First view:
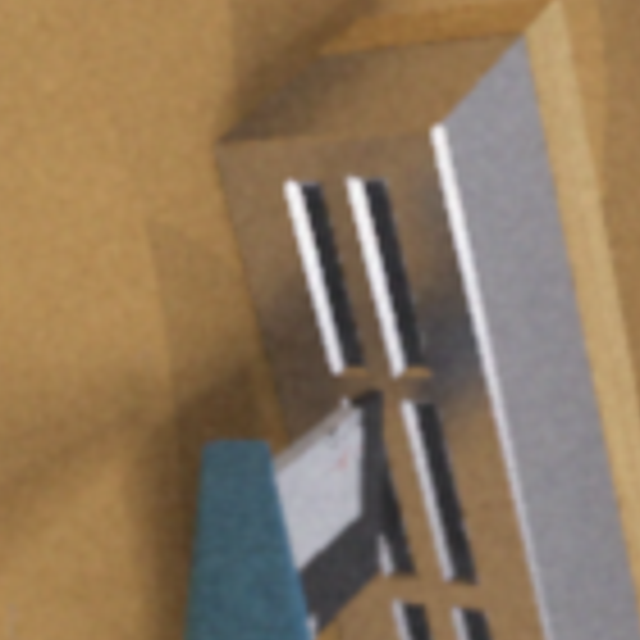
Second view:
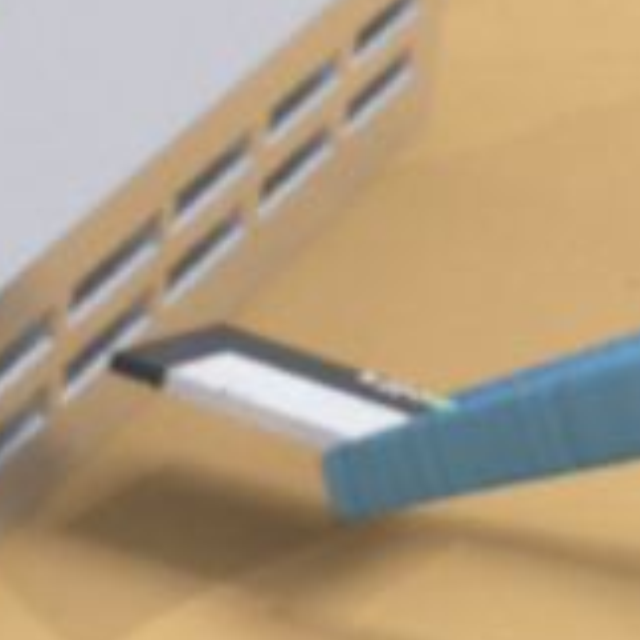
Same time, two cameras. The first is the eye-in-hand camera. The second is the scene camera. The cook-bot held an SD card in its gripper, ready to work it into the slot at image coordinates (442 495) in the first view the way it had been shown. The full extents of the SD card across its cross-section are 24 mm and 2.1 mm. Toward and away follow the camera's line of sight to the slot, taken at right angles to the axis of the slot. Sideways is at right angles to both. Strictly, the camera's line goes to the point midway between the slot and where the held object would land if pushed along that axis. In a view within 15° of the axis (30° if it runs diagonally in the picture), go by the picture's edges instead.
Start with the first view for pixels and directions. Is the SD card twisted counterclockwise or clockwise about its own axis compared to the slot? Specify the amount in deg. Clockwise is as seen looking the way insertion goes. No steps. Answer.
10 deg clockwise

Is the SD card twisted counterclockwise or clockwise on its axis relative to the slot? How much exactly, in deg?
10 deg clockwise

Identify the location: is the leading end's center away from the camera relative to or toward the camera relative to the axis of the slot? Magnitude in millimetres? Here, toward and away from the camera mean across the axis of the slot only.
3.1 mm toward

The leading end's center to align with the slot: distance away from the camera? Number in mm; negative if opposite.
3.1

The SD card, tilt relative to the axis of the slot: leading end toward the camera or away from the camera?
Away

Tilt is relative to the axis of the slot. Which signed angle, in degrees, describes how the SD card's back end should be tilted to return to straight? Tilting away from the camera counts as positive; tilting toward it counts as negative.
+6°

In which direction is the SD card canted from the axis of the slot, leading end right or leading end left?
Right
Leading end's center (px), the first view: (375, 479)
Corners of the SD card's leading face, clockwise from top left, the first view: (368, 386), (384, 390), (382, 570), (366, 565)
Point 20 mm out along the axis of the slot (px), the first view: (386, 590)
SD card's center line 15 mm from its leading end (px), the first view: (317, 531)
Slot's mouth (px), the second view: (116, 267)
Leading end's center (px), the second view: (163, 345)
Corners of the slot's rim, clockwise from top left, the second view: (73, 292), (160, 214), (157, 243), (70, 322)
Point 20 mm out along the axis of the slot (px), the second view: (302, 306)
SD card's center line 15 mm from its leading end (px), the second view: (294, 391)
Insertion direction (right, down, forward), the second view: [-0.88, -0.23, 0.41]
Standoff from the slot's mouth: 8.2 mm
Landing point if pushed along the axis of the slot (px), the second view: (87, 328)
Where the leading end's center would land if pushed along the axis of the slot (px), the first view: (398, 444)

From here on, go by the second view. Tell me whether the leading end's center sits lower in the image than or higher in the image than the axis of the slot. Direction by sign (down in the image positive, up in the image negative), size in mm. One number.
6.7

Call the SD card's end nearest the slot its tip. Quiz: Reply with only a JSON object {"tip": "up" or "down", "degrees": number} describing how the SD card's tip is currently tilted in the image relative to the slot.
{"tip": "up", "degrees": 7}
